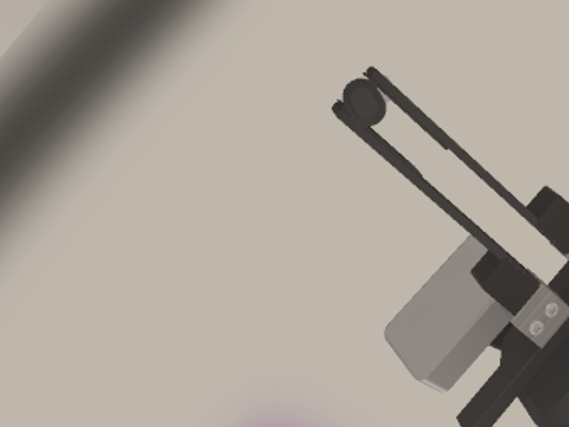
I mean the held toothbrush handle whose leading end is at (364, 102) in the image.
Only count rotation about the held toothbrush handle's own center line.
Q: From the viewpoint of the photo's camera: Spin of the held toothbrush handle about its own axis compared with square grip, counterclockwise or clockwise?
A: clockwise

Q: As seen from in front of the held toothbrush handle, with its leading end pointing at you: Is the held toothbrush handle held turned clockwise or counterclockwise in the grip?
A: clockwise

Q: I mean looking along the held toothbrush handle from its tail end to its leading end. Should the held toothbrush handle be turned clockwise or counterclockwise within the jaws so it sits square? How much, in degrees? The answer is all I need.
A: 16 degrees clockwise

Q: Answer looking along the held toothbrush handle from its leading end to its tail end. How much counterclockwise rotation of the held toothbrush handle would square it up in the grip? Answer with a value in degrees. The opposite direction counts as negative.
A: 16
